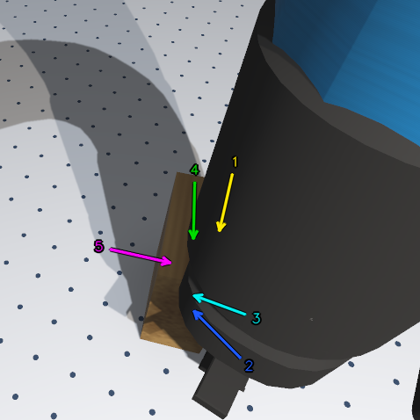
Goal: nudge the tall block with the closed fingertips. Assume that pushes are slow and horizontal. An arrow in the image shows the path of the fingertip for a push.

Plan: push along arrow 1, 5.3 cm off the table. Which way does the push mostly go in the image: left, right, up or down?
down

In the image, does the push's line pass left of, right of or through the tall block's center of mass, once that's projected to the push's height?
Right of it

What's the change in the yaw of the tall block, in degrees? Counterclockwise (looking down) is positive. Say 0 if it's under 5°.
-18
